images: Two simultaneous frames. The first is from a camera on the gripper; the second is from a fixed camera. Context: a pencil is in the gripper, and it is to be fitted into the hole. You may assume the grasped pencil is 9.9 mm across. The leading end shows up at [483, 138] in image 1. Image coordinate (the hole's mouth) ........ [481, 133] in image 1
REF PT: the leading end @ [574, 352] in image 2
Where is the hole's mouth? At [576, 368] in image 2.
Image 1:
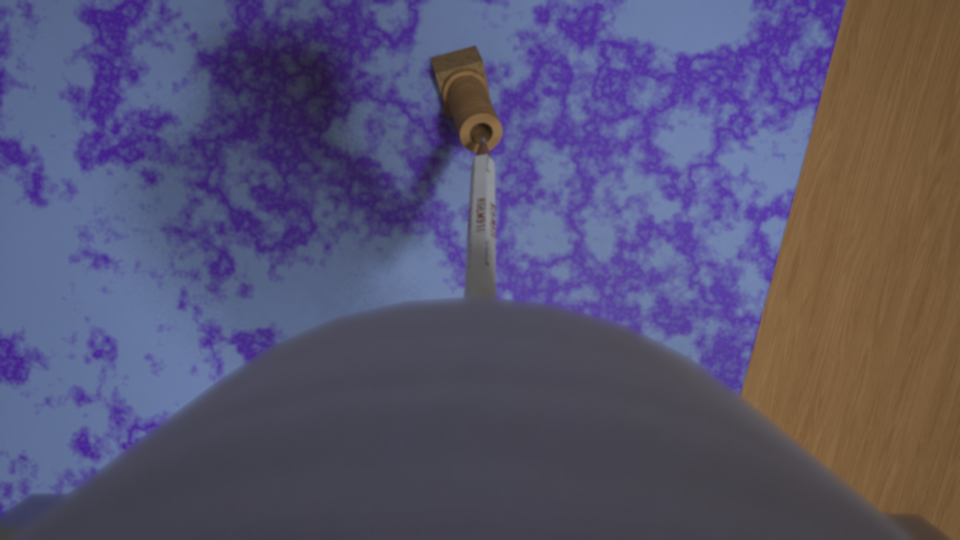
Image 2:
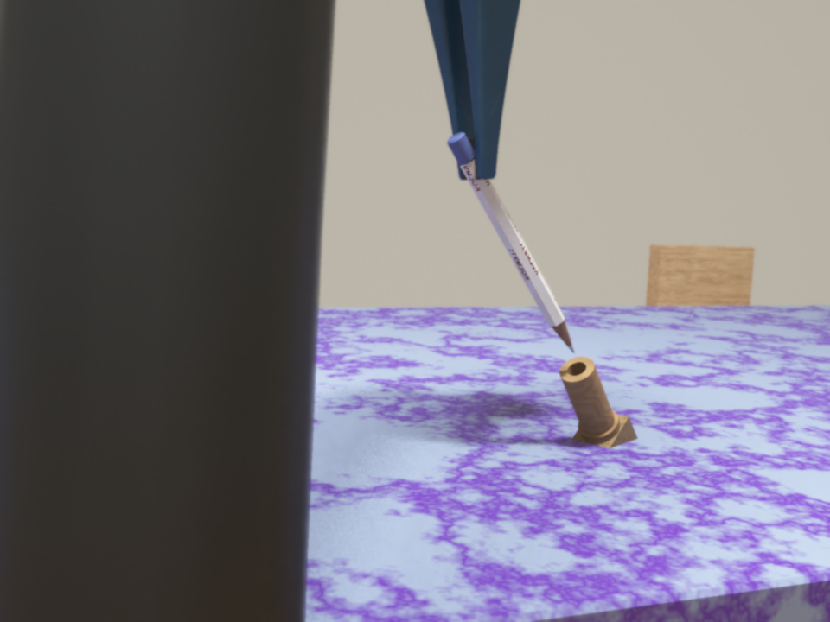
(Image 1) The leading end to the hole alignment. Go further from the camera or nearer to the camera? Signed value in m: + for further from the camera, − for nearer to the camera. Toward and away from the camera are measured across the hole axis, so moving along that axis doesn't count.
0.003

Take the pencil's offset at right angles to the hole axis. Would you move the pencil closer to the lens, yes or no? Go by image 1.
No

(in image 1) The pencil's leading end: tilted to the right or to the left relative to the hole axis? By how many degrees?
11° right

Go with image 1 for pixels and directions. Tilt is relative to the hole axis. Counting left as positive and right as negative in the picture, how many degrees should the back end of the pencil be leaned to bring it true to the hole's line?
-11°

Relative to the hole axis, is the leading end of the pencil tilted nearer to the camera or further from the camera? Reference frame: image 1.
further
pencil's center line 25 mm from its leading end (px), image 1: [482, 167]
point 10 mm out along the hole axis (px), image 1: [485, 144]
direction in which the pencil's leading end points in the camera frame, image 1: [0.02, -0.66, 0.75]
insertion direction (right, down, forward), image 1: [-0.18, -0.66, 0.73]
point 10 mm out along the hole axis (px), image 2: [571, 355]
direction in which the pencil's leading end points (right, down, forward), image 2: [0.49, 0.78, 0.39]
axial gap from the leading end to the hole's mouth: 0.010 m
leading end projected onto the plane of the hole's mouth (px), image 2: [578, 365]
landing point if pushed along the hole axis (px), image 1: [479, 128]

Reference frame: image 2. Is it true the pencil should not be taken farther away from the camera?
Yes

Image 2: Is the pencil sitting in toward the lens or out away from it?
out
